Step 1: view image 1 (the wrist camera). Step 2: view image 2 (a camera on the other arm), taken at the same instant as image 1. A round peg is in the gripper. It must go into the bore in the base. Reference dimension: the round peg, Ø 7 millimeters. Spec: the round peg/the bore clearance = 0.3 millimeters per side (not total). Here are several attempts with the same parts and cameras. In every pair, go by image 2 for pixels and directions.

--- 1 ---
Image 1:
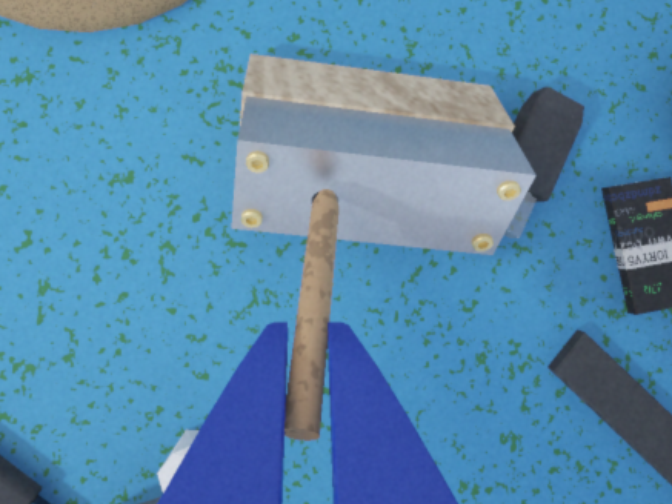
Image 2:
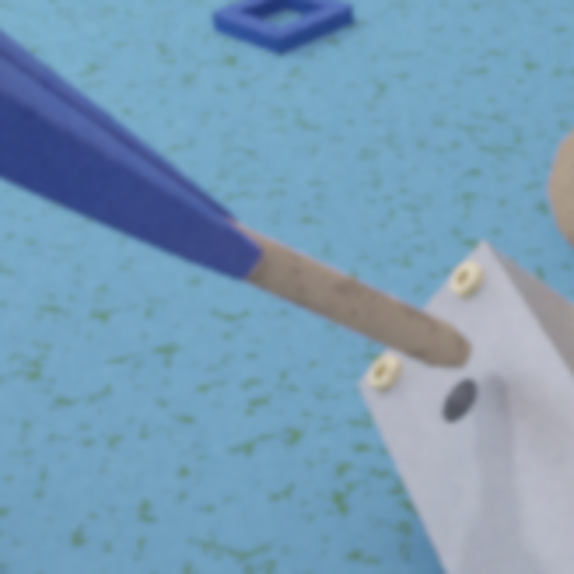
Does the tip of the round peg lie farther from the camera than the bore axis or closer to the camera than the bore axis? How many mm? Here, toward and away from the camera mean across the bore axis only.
Closer, 1.1 mm
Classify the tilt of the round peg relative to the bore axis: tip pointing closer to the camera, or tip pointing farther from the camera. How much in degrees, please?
Closer, 7°
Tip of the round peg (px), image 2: (464, 356)
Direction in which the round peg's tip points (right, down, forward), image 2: [0.81, 0.37, 0.46]

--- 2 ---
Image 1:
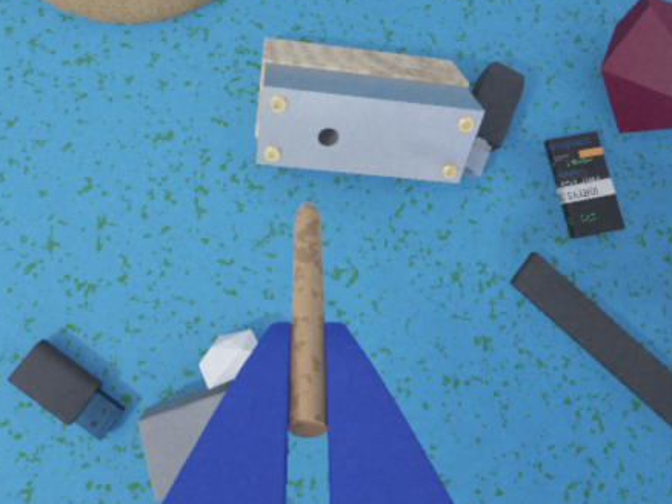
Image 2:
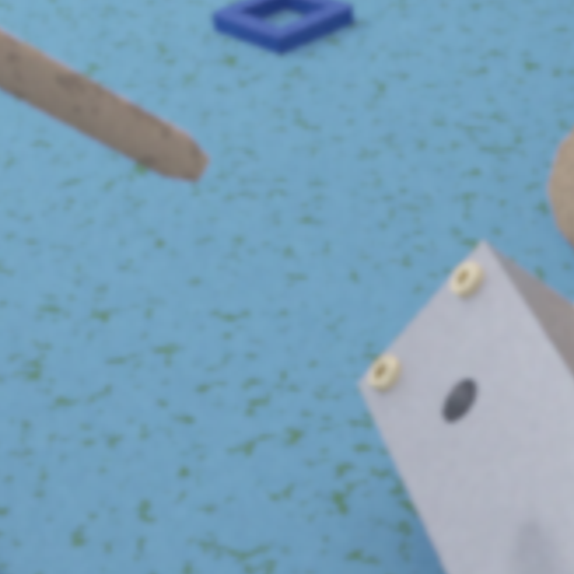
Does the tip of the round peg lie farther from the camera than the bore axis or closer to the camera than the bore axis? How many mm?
Farther, 8.6 mm
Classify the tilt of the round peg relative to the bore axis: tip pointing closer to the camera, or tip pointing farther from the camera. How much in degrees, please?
Closer, 3°
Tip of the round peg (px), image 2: (201, 169)
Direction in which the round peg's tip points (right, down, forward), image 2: [0.75, 0.40, 0.52]

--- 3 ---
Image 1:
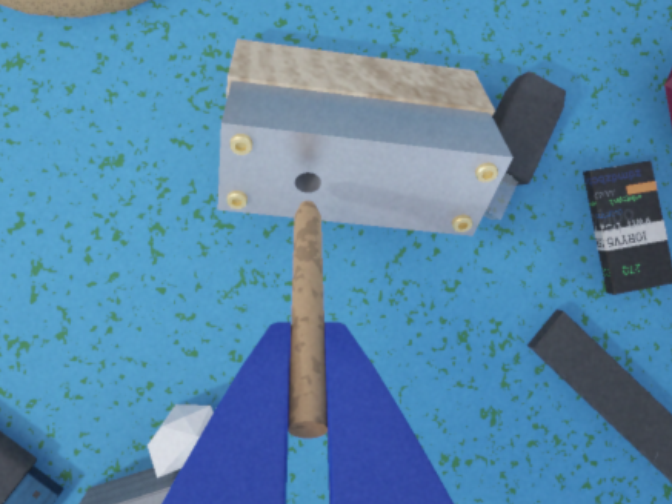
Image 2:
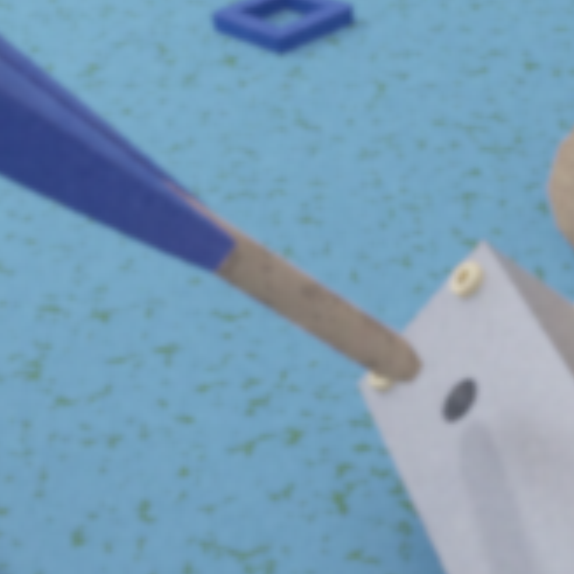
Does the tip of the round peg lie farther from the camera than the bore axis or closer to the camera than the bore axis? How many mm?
Farther, 0.1 mm
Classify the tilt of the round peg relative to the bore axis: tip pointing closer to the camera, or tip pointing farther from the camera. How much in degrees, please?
0°
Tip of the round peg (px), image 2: (412, 370)
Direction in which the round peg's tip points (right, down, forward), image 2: [0.69, 0.45, 0.57]

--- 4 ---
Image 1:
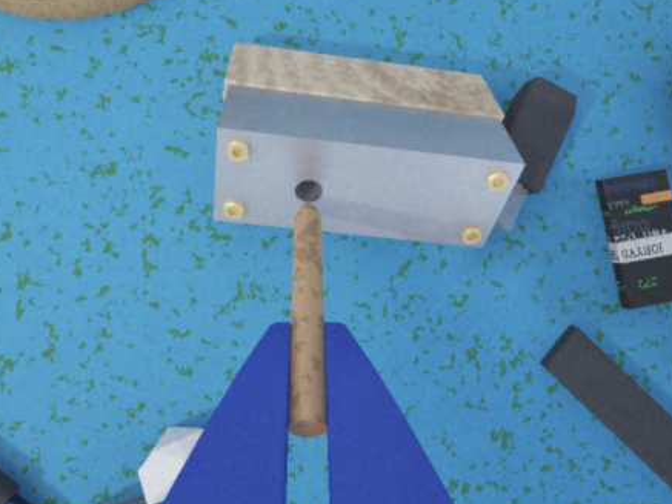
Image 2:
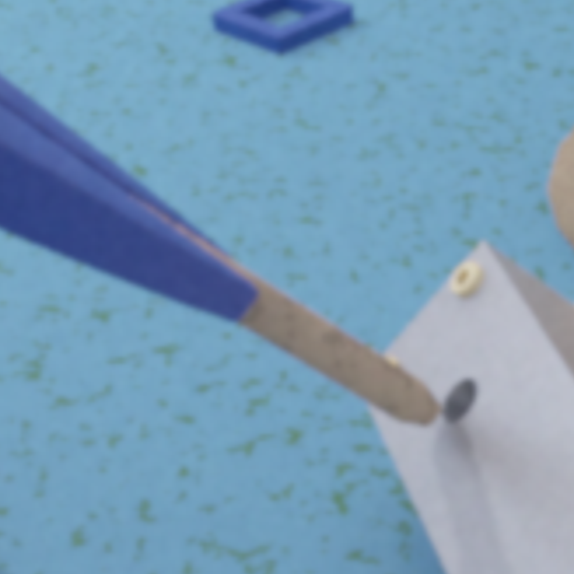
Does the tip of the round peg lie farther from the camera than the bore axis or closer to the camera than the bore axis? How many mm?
Farther, 0.9 mm
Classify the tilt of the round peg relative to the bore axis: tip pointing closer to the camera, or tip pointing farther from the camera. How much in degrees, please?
0°
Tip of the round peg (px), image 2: (430, 413)
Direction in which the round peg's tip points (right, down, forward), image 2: [0.69, 0.45, 0.57]

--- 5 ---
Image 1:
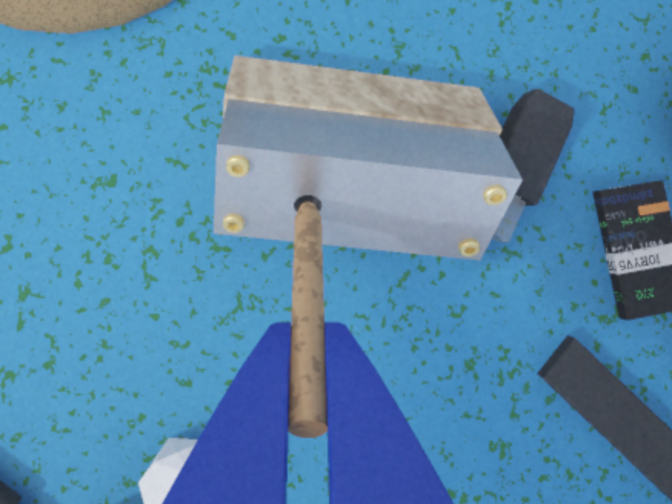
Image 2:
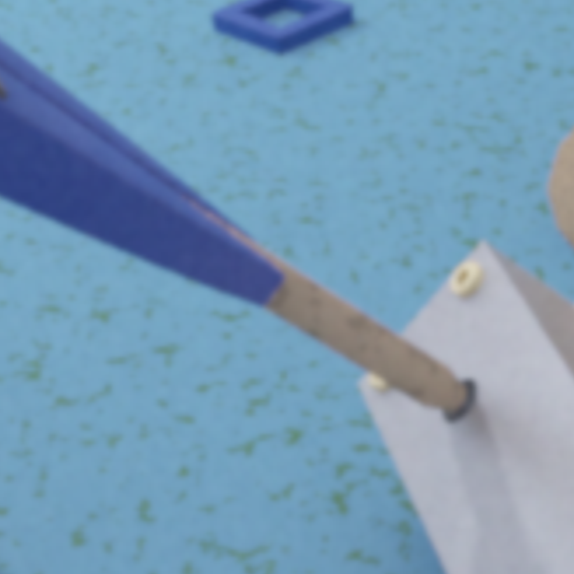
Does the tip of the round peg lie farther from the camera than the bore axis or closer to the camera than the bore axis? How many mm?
Closer, 0.1 mm
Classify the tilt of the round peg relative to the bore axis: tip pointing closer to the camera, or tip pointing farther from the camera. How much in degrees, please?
0°
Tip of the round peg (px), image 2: (455, 398)
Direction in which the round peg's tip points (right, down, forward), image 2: [0.69, 0.45, 0.57]
